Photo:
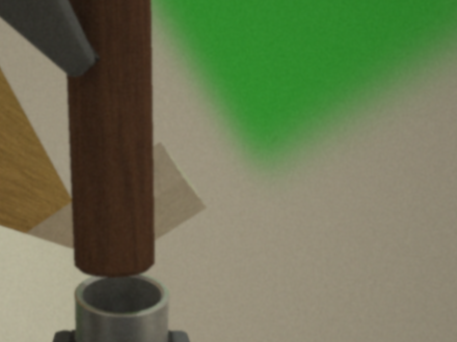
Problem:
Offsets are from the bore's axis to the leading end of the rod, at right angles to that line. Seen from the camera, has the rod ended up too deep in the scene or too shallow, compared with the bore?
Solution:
Too shallow
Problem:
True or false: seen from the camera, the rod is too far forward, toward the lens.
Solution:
True
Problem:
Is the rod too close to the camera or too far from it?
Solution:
Too close
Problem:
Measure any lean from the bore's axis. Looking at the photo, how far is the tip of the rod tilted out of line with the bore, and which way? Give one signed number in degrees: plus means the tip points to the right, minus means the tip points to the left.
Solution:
2°
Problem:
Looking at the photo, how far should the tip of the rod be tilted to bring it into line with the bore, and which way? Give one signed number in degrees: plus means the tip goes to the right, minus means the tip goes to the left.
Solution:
-2°
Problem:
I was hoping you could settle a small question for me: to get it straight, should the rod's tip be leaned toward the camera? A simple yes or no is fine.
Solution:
No
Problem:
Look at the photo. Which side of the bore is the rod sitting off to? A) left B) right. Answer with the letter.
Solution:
A
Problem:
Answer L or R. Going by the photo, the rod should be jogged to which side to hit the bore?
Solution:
R
